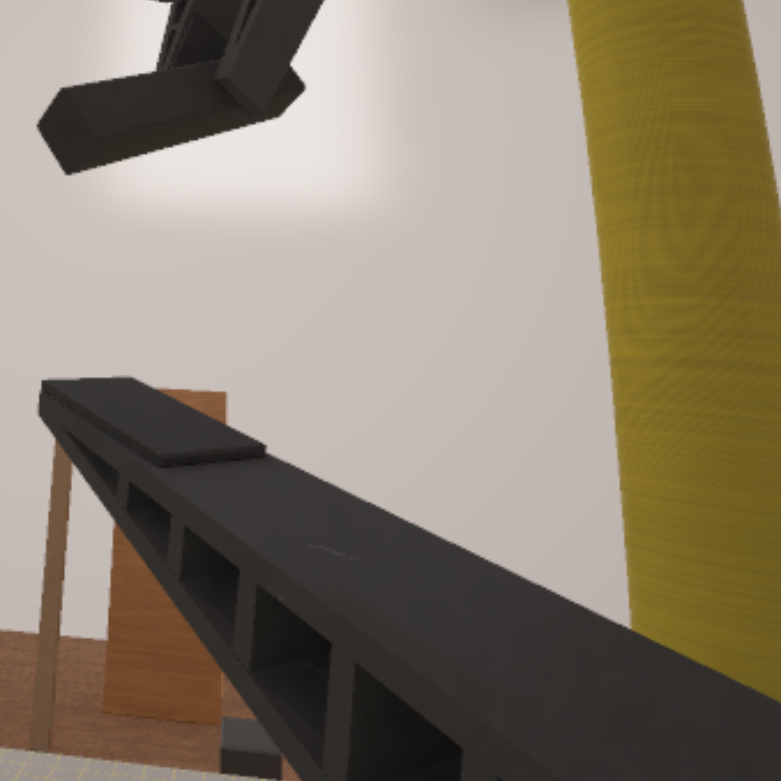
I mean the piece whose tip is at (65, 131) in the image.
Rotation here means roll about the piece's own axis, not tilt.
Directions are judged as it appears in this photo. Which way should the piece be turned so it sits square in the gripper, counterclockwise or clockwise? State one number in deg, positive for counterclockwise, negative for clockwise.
-26.7
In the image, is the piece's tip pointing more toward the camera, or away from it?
toward
